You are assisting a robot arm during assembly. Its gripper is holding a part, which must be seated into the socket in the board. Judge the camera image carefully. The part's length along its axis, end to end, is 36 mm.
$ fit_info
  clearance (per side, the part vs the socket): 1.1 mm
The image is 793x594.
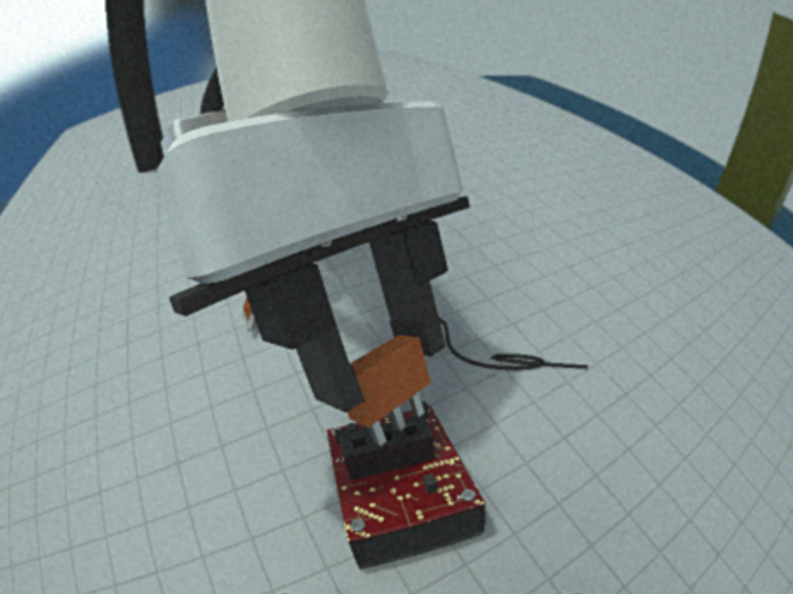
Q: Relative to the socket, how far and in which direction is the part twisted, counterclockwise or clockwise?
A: It's twisted 30° counterclockwise.
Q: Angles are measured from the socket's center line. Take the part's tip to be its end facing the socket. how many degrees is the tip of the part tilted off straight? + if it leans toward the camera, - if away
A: +8°
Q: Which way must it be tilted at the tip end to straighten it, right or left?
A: left
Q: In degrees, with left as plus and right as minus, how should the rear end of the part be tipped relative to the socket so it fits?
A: -8°
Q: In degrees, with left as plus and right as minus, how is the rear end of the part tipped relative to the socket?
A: +8°
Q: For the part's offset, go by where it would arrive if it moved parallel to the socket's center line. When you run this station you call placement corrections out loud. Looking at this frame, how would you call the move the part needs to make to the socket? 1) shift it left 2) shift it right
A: 1
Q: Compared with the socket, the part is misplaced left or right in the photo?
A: Right
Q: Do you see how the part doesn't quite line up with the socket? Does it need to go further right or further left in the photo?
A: It needs to go further left.
